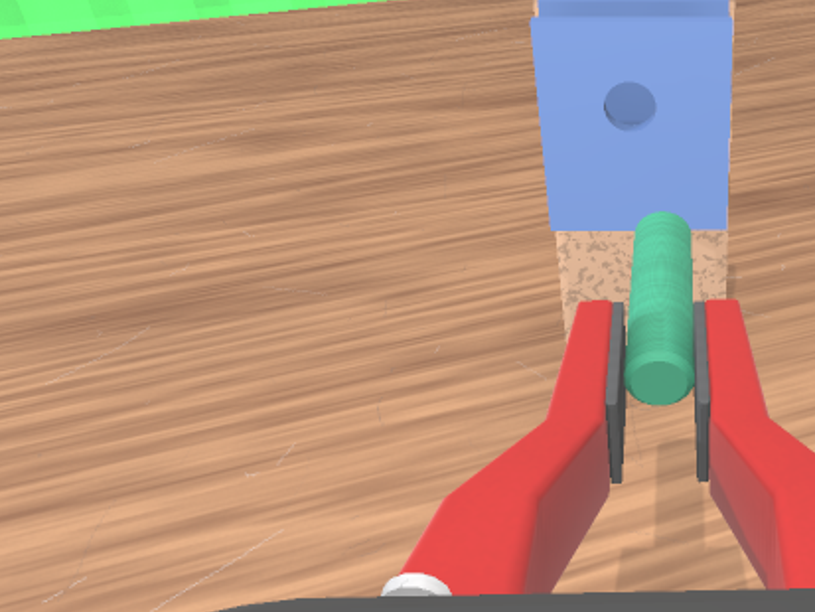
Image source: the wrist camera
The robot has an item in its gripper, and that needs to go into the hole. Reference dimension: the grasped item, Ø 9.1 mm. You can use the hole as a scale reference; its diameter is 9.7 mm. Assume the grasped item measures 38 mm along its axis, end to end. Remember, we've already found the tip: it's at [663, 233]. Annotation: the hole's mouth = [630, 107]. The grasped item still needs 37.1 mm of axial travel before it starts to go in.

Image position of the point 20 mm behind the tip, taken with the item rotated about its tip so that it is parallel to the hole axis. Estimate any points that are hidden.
[662, 304]

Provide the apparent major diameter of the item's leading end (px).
45

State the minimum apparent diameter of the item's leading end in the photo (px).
39

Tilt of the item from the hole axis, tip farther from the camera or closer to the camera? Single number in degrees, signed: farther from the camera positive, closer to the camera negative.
0

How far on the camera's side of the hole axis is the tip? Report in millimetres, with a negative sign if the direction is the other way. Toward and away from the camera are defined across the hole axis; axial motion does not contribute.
-5.4

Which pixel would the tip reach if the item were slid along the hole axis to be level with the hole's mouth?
[663, 136]

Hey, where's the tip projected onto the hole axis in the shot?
[622, 201]
